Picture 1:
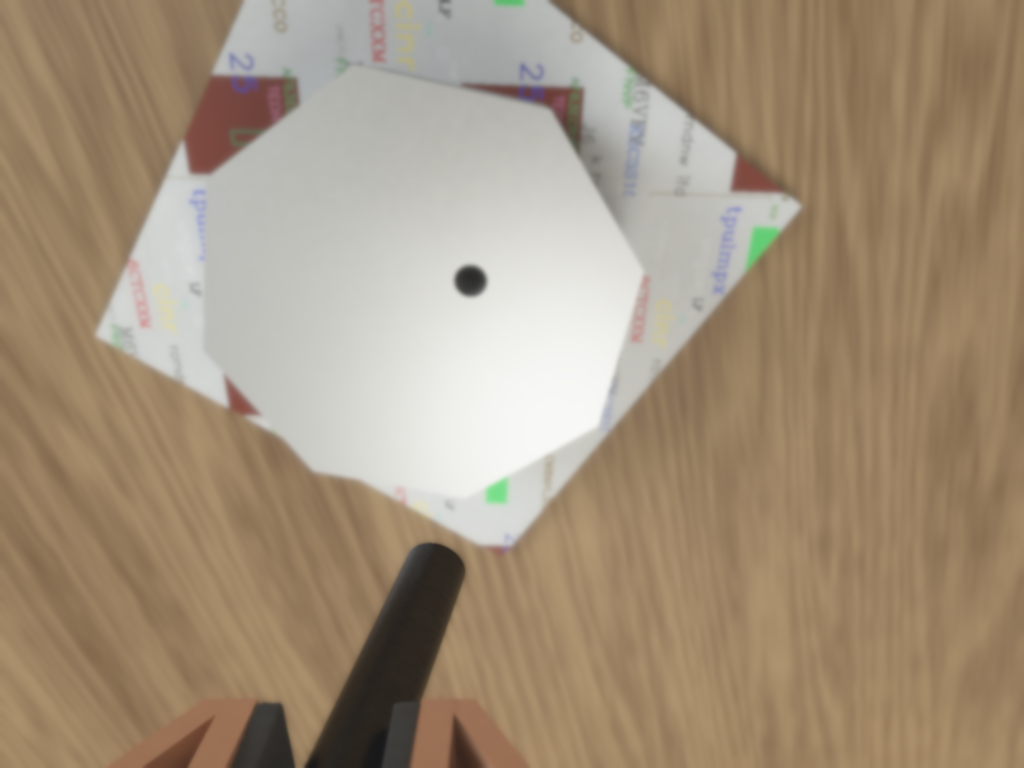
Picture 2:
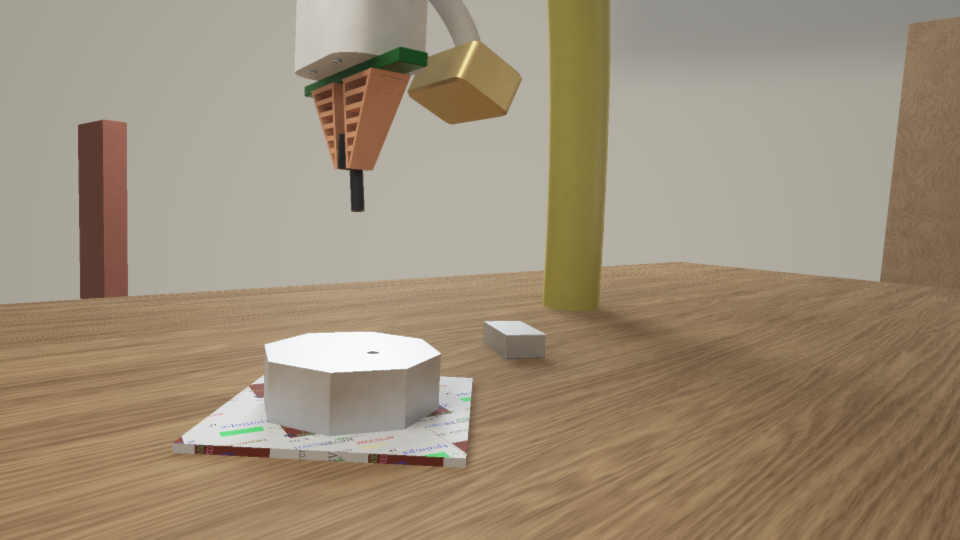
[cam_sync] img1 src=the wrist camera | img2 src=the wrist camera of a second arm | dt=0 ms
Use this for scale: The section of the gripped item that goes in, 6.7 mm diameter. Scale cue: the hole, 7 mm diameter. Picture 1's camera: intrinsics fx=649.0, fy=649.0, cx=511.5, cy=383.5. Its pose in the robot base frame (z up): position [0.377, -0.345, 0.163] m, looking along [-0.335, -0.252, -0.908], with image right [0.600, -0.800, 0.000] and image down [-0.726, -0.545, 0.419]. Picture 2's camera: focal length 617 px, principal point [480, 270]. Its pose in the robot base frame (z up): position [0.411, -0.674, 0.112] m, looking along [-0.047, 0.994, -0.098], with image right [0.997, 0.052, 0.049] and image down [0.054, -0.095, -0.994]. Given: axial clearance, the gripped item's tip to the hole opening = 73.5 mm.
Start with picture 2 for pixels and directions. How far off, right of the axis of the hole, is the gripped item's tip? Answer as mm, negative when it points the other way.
-9.8

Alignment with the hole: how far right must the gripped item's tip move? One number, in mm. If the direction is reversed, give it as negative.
9.8

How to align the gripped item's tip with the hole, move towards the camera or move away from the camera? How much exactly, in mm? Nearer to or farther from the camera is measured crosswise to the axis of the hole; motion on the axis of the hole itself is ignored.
Away, 4.5 mm

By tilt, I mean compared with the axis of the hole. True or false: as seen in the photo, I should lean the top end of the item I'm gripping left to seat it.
False

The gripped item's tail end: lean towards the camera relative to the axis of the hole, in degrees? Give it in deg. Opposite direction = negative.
-9
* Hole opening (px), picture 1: [470, 281]
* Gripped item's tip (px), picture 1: [435, 567]
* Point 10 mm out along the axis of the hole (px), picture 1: [467, 295]
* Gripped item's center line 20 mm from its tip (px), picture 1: [366, 734]
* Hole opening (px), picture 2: [372, 352]
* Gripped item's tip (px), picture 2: [357, 211]
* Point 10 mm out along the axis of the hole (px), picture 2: [373, 333]
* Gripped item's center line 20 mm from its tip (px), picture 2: [356, 171]
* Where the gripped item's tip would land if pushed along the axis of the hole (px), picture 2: [353, 354]
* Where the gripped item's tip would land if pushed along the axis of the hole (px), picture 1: [472, 331]

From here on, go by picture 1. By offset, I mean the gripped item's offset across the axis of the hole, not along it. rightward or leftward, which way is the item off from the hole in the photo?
rightward

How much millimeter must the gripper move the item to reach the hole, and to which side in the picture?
2.3 mm to the left

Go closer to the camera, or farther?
Closer.

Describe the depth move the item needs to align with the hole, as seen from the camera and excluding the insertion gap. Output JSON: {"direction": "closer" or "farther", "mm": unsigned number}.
{"direction": "closer", "mm": 10.6}
